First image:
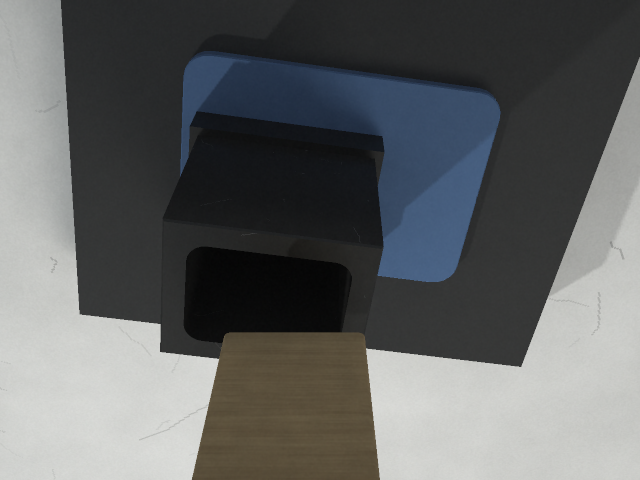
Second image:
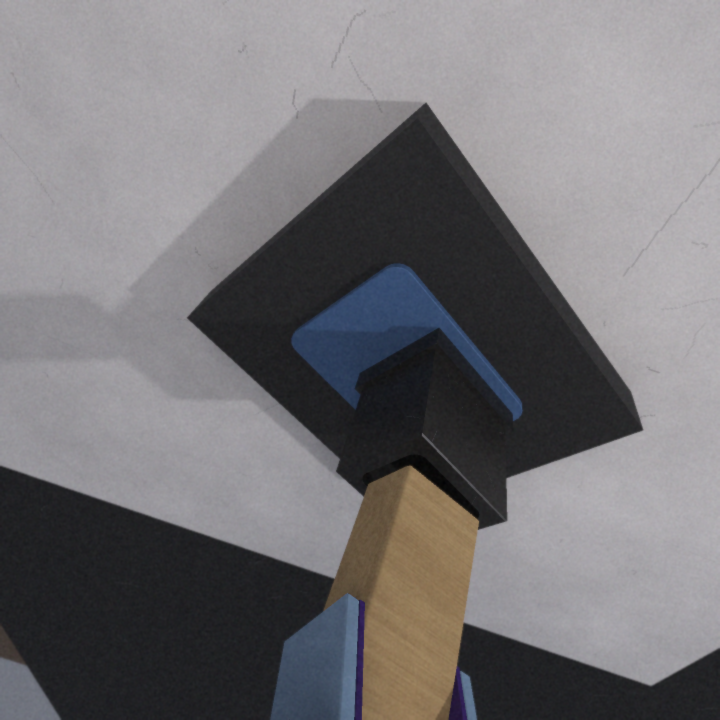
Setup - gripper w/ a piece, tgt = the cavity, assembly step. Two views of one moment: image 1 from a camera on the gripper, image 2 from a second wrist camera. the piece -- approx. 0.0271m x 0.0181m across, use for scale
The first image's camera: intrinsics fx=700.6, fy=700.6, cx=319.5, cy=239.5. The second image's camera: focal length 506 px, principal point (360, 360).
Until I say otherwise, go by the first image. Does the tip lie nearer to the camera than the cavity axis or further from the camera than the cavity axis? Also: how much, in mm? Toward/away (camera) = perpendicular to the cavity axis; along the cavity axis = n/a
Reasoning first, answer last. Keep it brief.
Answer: The first image: tip at (295, 369), cavity at (265, 303)
The second image: tip at (423, 501), cavity at (420, 497)
Let g be the gap along the axis, d the offset away from the first image's camera, and s the offset to the right in the first image
s ≈ 7.3 mm
In the first image it looks 12.1 mm out along the axis: 0.61 g + 0.79 d - 0.03 s = 12.1
In the second image it looks 0.9 mm out along the axis: 0.79 g - 0.42 d - 0.44 s = 0.9
Solving: g = 9.6 mm, d = 8.2 mm
=> 8.2 mm further
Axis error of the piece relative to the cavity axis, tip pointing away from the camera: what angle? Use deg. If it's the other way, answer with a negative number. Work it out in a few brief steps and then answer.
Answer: Tip at (295, 369)
20 mm back along its center line: (291, 438)
If it were straight, that would be at (289, 448)
The difference has a component of 9.8 px nearer to the camera
At about 4.02 px/mm, that's 9.8 / 4.02 = 2.4 mm
Its back end leans asin(2.4 / 20) = 7° that way, so its tip points further from the camera
=> 7
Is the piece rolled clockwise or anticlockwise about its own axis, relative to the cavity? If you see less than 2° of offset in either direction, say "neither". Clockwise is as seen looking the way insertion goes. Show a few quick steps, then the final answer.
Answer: Across its tip, its midline runs from (230, 369) to (359, 369)
Matched to the cavity, that would run from (230, 362) to (359, 376)
So it's rolled about 8° anticlockwise
=> anticlockwise
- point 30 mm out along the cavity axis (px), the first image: (249, 412)
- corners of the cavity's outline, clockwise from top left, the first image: (186, 244), (354, 265), (337, 356), (182, 338)
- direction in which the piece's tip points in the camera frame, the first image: [0.00, -0.42, 0.91]
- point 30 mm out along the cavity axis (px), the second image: (407, 590)
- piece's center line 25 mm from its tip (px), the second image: (401, 587)
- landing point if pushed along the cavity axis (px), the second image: (426, 474)
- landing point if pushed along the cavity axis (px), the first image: (297, 337)
